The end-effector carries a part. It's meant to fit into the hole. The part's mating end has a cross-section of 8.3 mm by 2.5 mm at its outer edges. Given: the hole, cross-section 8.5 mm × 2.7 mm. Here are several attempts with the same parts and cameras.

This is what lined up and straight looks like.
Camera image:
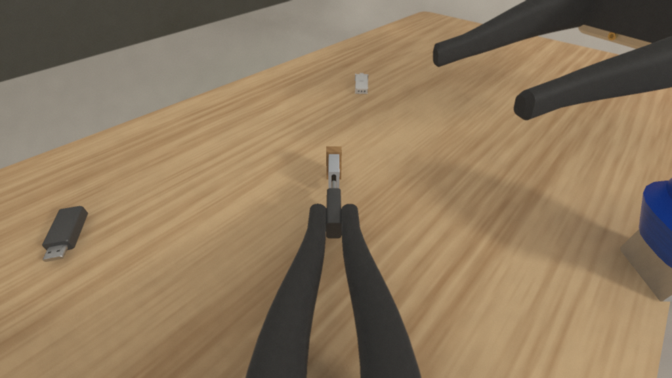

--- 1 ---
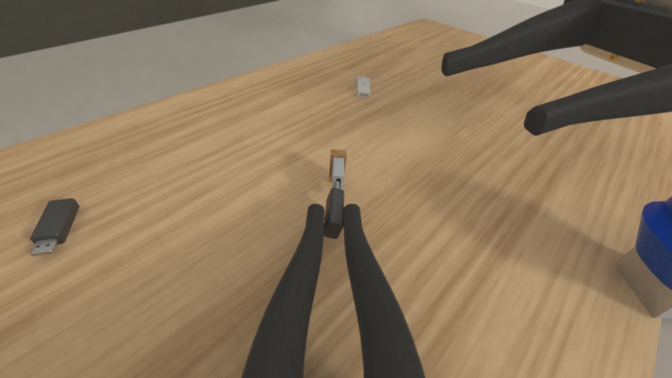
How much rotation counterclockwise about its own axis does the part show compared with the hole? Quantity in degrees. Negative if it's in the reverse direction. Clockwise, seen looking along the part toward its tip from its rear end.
-12.8
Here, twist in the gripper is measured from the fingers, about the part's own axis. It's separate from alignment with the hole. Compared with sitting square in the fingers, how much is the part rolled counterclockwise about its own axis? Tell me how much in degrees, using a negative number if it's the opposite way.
-16.6
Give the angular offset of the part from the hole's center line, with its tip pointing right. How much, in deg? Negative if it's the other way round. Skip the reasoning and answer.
2.3
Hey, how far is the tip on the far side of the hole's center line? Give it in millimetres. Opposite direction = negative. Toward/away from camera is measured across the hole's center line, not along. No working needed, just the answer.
-0.2
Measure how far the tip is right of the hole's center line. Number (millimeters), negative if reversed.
-1.3
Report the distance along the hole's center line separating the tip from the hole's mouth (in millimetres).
1.9

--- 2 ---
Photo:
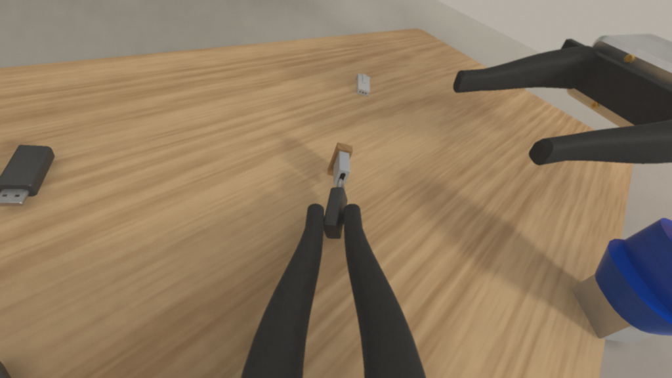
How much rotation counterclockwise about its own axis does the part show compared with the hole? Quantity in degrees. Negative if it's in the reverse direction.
28.7
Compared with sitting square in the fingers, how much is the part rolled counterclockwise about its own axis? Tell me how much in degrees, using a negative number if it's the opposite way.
13.1
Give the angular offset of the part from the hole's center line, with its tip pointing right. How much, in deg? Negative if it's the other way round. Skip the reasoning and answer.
9.3
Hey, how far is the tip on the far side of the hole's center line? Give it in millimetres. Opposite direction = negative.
-0.1
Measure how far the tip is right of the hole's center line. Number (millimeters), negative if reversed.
0.0
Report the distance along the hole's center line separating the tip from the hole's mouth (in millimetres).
4.1

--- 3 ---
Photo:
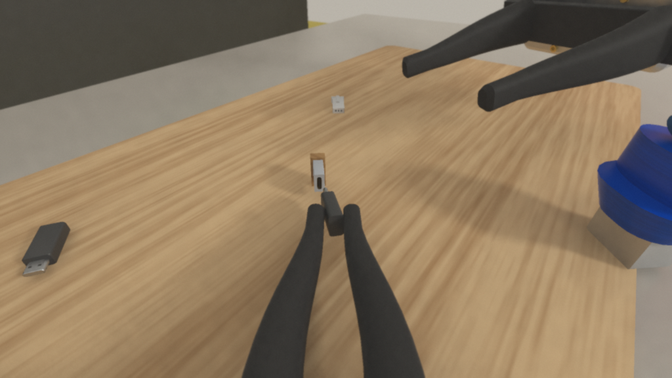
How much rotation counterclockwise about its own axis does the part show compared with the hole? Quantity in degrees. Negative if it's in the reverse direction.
0.2
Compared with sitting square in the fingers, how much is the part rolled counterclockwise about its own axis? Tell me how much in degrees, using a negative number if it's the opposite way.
1.4
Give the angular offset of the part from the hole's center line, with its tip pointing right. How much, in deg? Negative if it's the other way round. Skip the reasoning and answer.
-6.5
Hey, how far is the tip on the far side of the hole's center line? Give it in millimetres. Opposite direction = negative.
-0.2
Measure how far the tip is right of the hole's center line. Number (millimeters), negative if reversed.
2.7
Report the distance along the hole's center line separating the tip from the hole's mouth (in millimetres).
10.6

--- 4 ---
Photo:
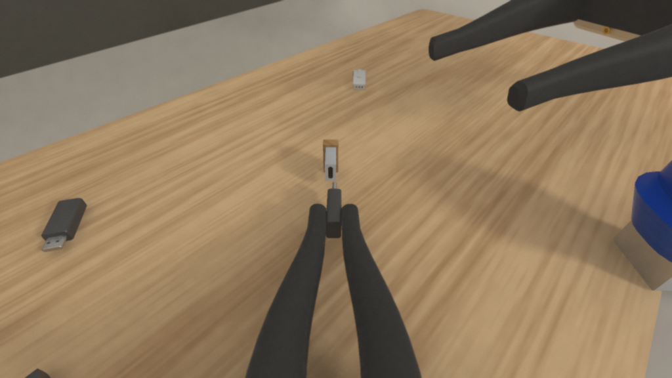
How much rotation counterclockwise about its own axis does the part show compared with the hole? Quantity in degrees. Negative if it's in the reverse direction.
0.0
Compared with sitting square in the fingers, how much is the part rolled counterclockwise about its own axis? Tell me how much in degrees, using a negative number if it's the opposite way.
0.0
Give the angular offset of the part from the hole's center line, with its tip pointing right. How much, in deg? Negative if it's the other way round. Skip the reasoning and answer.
1.1
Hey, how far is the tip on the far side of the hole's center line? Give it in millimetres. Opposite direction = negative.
2.6
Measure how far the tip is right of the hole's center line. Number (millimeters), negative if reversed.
2.3
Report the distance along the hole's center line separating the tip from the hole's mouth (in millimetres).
8.8

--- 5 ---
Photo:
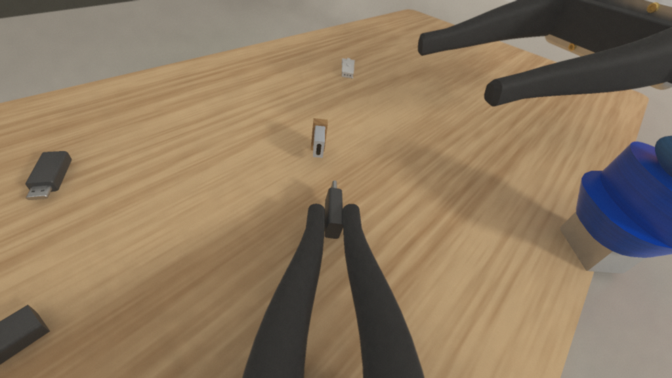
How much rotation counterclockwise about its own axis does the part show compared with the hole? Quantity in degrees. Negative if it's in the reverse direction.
-5.7
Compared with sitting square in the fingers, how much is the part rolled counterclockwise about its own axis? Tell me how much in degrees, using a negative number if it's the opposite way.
-12.7
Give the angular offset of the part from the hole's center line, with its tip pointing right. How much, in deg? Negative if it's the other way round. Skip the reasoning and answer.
0.0
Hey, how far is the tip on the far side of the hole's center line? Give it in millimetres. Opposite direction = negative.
3.5
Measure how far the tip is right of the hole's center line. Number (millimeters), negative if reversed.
8.5
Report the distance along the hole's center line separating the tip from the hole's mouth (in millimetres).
26.3

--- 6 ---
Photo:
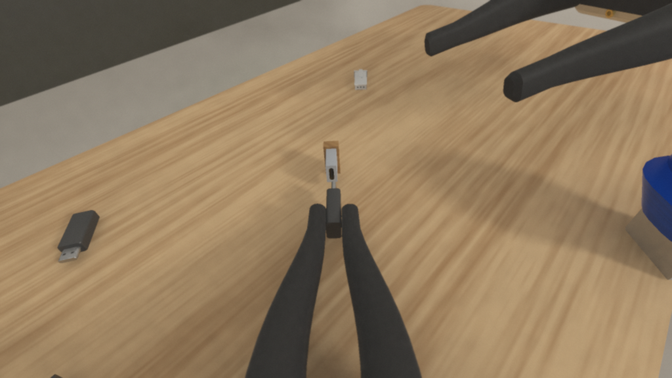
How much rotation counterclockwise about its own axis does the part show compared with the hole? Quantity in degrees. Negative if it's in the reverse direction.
-1.4
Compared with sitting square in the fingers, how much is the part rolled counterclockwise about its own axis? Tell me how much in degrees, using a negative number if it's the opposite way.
2.3
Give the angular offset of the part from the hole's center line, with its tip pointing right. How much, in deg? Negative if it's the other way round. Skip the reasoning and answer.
0.0
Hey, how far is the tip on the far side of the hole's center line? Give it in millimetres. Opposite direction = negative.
0.9
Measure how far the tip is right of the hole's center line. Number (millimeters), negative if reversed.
1.3
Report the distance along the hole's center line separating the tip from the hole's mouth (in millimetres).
9.2

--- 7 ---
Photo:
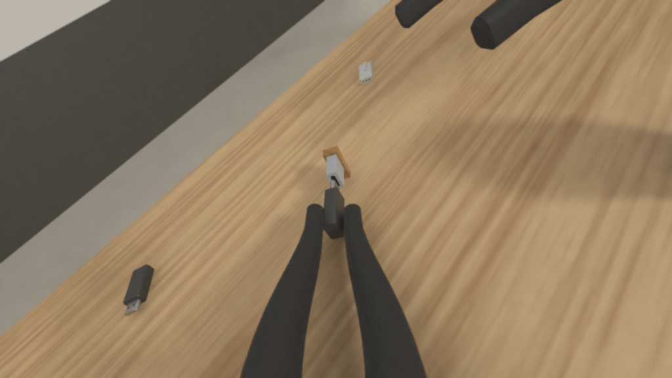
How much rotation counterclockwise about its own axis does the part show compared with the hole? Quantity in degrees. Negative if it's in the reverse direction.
0.9
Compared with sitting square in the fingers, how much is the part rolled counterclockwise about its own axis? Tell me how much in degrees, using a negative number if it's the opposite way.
24.5
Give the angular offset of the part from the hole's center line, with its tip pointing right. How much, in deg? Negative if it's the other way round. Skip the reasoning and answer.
1.5
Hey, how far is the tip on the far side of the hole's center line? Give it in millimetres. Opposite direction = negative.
0.0
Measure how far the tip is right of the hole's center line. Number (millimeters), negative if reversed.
0.0
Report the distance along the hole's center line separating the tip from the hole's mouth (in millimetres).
3.0
